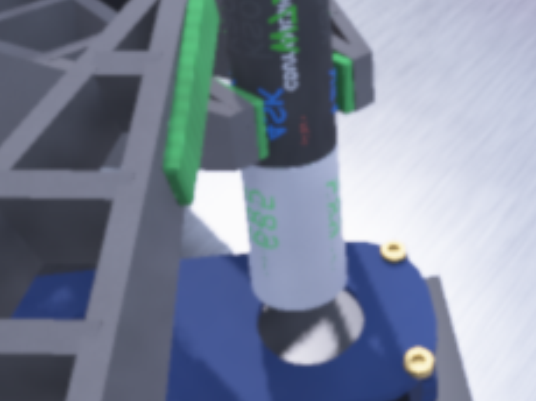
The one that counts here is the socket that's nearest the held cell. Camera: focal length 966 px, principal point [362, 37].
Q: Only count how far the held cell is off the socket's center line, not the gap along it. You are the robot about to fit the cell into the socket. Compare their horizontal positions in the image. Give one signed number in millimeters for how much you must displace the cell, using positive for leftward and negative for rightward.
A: -1 mm
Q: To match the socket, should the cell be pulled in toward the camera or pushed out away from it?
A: Pulled in
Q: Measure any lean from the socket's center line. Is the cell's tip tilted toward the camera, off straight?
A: Yes.
